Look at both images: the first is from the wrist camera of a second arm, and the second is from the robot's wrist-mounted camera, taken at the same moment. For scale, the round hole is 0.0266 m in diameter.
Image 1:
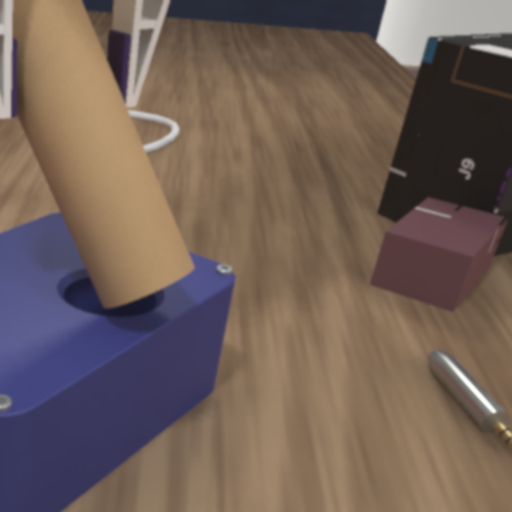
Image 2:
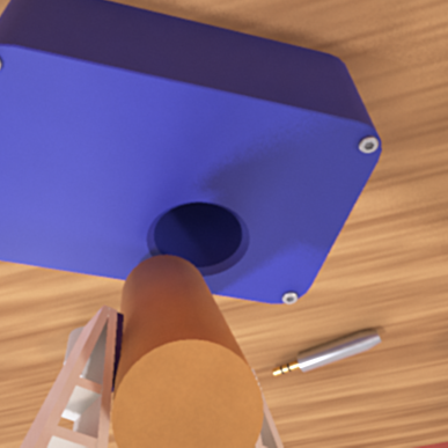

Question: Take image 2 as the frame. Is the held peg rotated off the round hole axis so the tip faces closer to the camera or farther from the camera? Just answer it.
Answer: farther

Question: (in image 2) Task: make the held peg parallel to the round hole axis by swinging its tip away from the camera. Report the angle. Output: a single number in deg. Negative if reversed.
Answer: -34

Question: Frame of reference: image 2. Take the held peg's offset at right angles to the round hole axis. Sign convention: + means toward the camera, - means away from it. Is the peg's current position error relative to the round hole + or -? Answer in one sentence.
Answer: The error is -.

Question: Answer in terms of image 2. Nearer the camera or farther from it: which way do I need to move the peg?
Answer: Nearer the camera.

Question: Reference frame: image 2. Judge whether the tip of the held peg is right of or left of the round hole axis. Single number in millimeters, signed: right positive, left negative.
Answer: -9.8

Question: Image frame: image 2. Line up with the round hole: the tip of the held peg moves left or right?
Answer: right

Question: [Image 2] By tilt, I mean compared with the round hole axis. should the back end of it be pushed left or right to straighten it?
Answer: left

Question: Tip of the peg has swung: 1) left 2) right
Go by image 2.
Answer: 1

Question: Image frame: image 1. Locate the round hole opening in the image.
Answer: x=110, y=290

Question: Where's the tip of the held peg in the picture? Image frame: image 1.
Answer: x=148, y=286

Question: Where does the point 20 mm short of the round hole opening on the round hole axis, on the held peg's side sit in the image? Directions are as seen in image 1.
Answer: x=117, y=224

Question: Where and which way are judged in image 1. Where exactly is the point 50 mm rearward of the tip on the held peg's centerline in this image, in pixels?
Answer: x=68, y=104

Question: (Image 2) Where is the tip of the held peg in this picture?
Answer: x=164, y=297

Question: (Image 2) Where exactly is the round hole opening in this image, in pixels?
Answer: x=198, y=240

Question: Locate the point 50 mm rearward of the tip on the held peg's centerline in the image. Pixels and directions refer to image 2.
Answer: x=176, y=356

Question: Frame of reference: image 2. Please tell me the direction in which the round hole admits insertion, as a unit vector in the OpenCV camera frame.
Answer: [-0.03, -0.60, 0.80]

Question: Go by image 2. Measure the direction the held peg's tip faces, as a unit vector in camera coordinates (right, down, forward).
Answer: [-0.12, -0.04, 0.99]

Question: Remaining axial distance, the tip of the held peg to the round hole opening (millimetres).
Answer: 9.4 mm

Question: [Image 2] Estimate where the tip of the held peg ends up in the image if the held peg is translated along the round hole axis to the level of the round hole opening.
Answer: x=165, y=274

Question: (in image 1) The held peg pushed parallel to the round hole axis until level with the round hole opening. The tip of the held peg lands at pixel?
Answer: x=144, y=318
